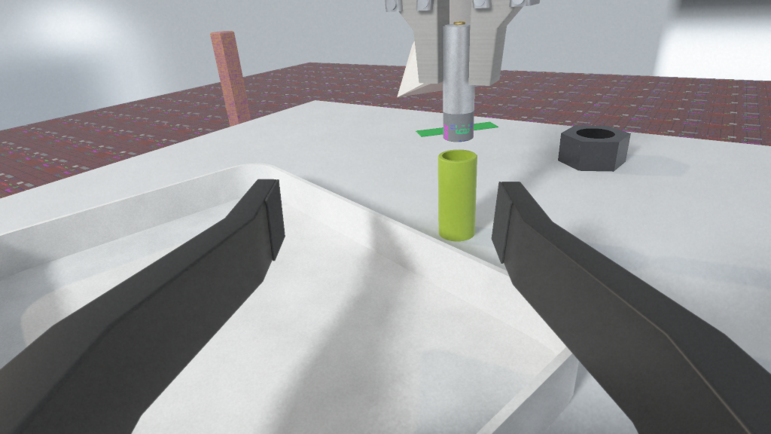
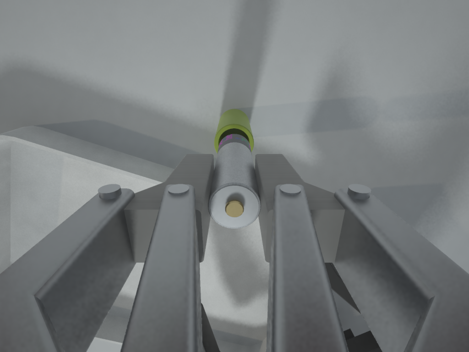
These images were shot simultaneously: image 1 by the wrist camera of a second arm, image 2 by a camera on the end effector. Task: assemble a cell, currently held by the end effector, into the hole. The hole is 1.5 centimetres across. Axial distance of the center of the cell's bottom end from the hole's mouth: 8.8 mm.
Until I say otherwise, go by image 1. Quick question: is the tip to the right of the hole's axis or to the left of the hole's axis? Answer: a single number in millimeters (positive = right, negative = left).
0.2
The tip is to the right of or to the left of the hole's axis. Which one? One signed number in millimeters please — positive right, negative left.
0.2
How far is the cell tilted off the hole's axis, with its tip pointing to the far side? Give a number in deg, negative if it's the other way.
0
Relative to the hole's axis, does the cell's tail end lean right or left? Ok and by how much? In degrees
0°
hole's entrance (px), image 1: (457,155)
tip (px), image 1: (458,137)
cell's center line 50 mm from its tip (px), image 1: (459,24)
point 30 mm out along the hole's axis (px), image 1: (458,92)
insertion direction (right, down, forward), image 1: [0.06, 0.89, 0.45]
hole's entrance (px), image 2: (234,143)
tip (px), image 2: (234,149)
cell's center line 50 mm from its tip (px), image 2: (234,207)
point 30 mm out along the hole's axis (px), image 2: (233,167)
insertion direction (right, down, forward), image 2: [0.00, -0.40, 0.92]
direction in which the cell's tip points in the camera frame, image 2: [0.00, -0.40, 0.92]
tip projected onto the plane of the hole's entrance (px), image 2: (234,143)
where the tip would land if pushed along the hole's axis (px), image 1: (458,155)
